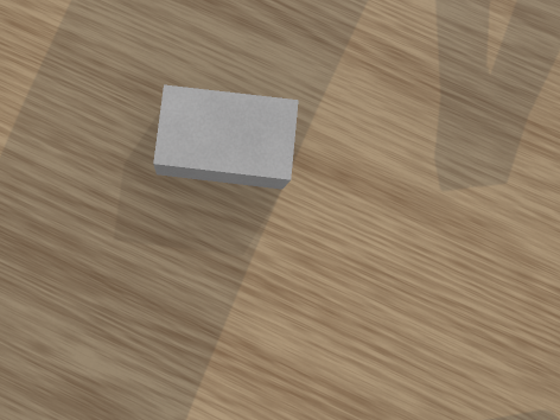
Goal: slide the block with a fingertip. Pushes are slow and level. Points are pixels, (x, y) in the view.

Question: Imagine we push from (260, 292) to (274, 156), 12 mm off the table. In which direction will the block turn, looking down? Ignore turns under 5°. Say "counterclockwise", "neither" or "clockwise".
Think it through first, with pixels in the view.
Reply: In the view, it goes mostly up.
The center of mass is at (225, 138).
The push's line passes right of the center of mass.
Pushing up, right of the center of mass, turns it counterclockwise.
Answer: counterclockwise
